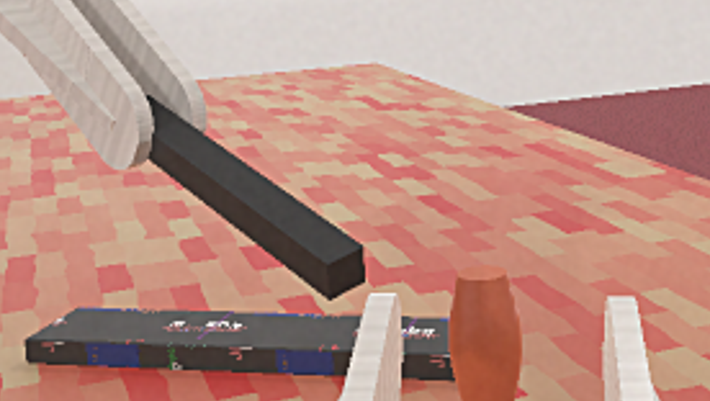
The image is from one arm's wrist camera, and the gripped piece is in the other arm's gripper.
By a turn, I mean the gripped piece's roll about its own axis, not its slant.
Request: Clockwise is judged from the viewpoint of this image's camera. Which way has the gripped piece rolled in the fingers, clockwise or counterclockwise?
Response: counterclockwise

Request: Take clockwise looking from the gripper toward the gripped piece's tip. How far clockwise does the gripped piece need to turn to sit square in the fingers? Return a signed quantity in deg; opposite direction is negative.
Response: -11

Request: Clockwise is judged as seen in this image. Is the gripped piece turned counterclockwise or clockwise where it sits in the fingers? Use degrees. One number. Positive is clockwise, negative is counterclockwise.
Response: -11
